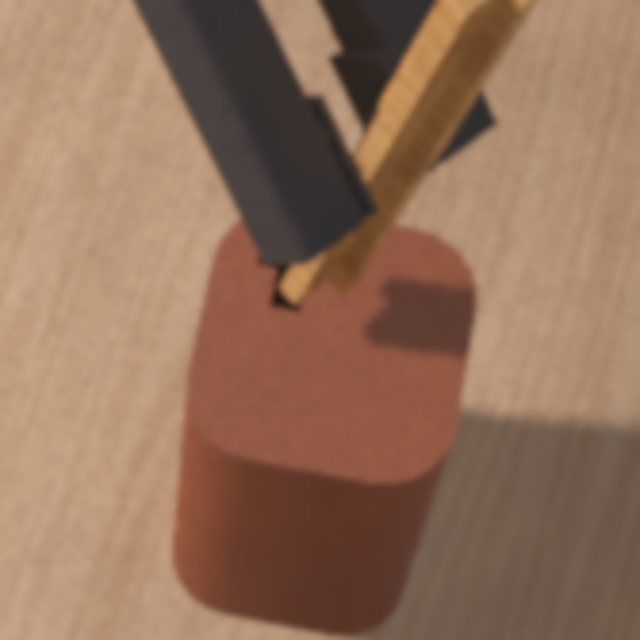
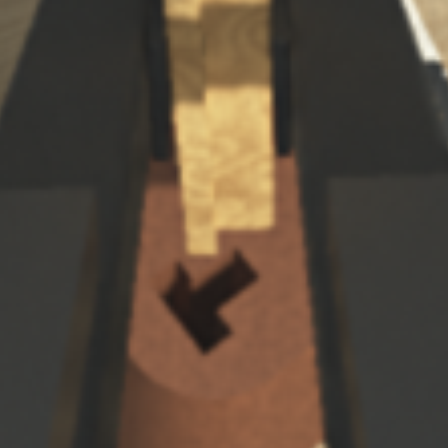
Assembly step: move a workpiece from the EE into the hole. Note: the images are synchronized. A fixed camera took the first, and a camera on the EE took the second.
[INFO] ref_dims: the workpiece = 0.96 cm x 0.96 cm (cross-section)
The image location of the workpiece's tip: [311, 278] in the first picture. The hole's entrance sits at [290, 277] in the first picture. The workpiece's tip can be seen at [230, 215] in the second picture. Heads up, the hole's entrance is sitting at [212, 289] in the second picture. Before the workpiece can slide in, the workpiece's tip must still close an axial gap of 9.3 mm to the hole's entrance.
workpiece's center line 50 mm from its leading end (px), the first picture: [409, 113]
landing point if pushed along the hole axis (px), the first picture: [306, 307]

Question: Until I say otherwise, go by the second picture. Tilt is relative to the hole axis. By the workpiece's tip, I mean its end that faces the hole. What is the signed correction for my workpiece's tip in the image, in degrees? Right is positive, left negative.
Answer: -7°

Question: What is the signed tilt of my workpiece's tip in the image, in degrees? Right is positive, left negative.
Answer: 7°

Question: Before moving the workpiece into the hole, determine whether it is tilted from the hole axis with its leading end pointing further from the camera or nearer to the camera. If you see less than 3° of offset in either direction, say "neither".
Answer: nearer

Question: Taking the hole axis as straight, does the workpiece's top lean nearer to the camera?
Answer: no

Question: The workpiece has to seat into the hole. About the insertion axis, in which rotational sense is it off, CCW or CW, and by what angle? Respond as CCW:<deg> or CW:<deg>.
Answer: CW:37

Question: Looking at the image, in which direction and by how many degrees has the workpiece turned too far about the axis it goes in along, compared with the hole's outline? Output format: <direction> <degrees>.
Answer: clockwise 37

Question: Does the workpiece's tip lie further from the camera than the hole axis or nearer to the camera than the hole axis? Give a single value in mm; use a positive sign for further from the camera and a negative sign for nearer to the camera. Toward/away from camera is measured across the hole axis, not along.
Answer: 5.5

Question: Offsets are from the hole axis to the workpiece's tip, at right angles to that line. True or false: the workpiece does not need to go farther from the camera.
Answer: True
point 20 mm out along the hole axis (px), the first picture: [301, 211]
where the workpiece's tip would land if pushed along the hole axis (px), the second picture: [225, 245]

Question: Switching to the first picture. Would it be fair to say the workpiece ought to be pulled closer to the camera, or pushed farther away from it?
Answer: pushed
